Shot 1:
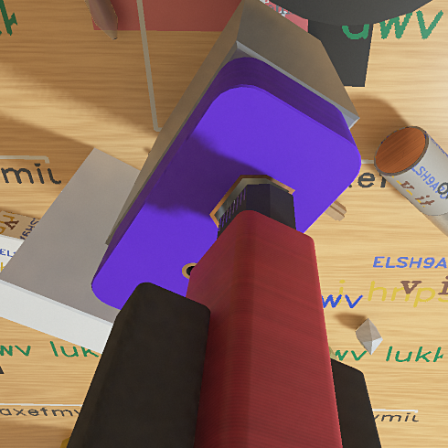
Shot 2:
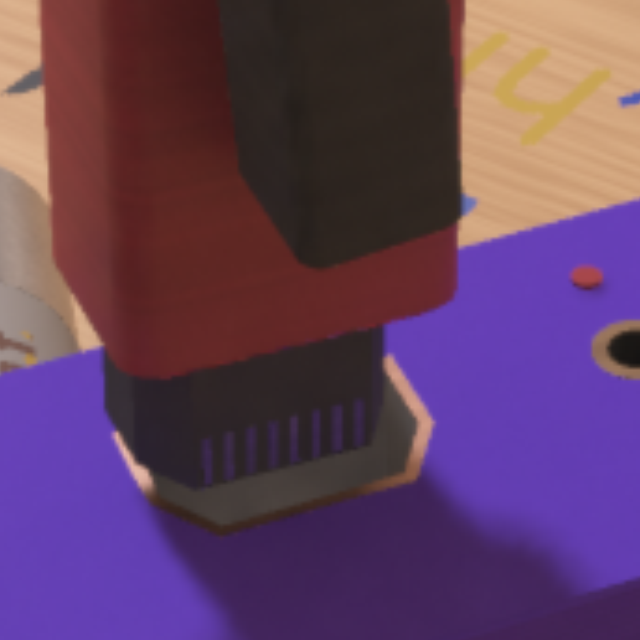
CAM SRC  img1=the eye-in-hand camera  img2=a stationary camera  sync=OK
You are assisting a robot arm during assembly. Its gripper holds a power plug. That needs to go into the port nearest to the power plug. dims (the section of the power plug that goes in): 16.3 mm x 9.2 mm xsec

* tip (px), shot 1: (252, 210)
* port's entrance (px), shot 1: (247, 207)
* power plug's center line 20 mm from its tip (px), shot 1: (248, 304)
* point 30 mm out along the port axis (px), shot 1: (240, 356)
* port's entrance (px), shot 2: (285, 450)
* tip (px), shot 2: (255, 426)
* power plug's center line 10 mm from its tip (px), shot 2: (253, 295)
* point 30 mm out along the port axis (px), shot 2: (257, 50)
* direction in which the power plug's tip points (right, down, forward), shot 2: [0.02, 0.82, 0.57]
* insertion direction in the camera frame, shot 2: [0.07, 0.80, 0.60]
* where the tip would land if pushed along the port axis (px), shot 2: (257, 456)
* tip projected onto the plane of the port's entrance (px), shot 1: (252, 201)
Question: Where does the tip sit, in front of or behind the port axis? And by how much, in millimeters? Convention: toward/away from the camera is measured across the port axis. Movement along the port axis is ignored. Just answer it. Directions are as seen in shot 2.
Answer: 0.4 mm in front
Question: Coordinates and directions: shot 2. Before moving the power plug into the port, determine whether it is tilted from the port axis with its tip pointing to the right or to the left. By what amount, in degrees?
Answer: 3° left
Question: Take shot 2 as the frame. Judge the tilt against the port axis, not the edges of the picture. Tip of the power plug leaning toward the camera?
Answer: Yes
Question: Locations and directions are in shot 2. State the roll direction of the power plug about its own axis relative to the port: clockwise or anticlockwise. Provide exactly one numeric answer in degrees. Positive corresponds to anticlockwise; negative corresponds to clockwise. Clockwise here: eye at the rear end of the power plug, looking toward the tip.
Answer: +1
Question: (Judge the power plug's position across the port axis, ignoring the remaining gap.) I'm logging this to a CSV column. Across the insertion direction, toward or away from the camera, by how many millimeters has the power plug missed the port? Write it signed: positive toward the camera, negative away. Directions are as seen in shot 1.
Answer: 1.5
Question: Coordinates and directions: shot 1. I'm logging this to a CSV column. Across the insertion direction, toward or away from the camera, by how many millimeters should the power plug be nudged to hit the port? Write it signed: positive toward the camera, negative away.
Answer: -1.5
